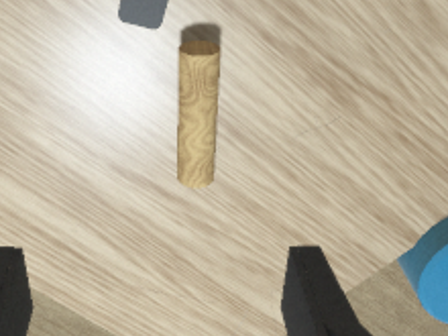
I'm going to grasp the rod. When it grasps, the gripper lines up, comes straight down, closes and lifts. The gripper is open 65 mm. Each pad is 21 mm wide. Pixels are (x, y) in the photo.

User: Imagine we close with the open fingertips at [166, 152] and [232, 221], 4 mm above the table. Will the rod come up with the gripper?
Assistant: No
